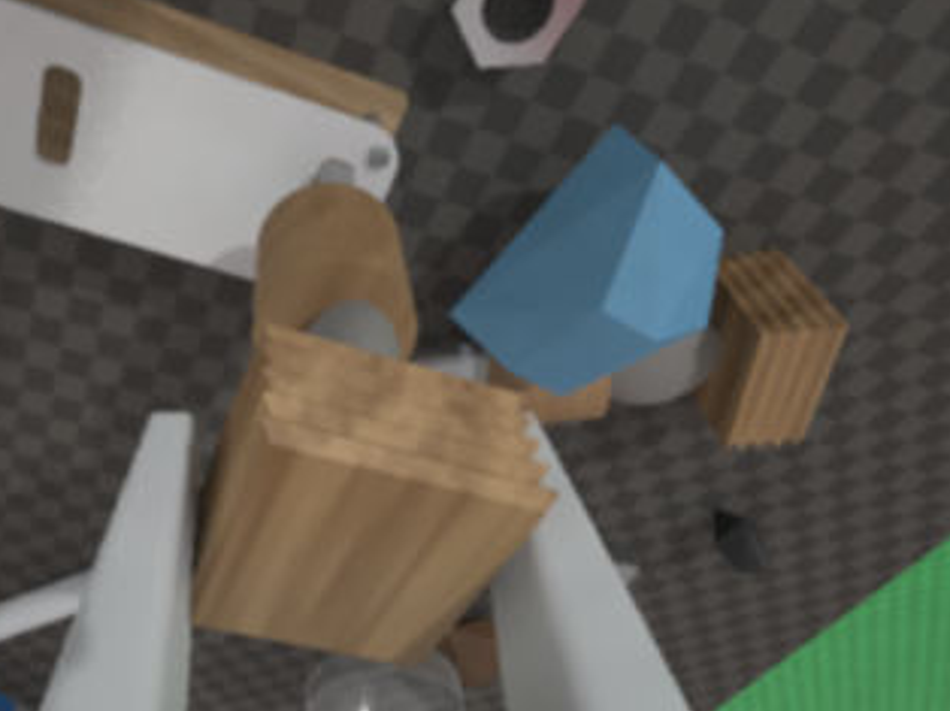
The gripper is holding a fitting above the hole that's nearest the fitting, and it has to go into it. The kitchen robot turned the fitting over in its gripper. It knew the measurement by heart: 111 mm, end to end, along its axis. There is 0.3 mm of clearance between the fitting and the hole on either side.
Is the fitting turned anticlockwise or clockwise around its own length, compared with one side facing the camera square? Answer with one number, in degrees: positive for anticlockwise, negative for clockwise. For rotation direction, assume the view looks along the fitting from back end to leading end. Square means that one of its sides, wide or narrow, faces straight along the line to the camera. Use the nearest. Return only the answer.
-25.3
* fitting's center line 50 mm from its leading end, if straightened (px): [333, 322]
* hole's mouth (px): [323, 204]
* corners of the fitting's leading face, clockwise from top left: [324, 158], [355, 168], [322, 247], [294, 238]
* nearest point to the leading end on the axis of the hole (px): [324, 213]
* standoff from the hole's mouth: 4.6 mm

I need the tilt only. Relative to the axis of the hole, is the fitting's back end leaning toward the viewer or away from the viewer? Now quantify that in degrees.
away, 0.1 deg
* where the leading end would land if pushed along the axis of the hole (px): [323, 196]

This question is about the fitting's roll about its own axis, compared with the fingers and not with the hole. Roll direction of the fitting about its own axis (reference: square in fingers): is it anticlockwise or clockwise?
clockwise
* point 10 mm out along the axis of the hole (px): [325, 223]

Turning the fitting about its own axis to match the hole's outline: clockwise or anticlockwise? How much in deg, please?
0.0 deg
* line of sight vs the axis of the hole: 26.2 deg
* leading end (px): [323, 204]

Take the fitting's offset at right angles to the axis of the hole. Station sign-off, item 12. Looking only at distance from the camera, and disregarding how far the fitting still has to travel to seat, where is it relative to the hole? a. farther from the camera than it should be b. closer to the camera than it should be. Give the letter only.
b

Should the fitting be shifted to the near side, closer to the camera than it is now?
No
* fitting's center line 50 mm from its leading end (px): [333, 323]
